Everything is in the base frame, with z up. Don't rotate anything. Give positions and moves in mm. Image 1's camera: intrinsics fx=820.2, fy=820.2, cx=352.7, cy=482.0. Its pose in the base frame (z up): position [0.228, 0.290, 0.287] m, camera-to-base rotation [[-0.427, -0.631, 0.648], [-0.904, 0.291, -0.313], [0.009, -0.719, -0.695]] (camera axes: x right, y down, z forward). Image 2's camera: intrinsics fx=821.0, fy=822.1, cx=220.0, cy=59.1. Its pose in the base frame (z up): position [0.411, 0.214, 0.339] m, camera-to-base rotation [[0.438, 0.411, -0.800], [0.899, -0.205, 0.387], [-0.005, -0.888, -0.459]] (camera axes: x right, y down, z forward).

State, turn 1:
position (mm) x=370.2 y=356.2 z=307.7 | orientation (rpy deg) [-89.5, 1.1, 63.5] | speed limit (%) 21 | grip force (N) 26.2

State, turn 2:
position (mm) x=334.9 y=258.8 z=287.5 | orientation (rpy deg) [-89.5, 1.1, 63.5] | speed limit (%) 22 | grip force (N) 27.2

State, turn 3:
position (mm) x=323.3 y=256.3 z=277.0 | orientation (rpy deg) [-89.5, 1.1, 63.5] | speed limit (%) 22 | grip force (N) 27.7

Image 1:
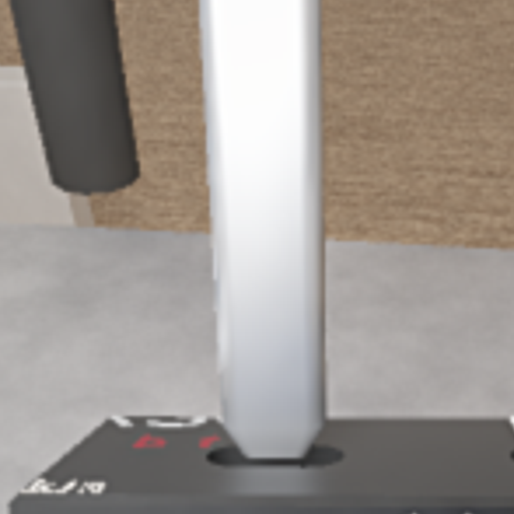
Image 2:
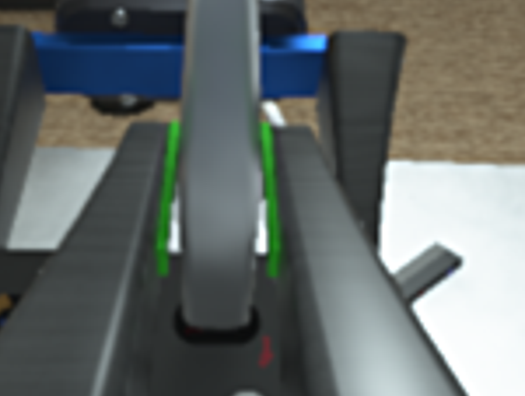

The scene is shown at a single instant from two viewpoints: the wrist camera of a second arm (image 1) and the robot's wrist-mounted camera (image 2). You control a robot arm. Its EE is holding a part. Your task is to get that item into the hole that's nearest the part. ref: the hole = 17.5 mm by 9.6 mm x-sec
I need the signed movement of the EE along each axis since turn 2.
x=-11.6 y=-2.5 z=-10.5

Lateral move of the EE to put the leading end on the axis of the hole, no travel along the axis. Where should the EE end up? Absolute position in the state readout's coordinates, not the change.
x=323.3 y=256.3 z=277.0

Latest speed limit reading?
22%
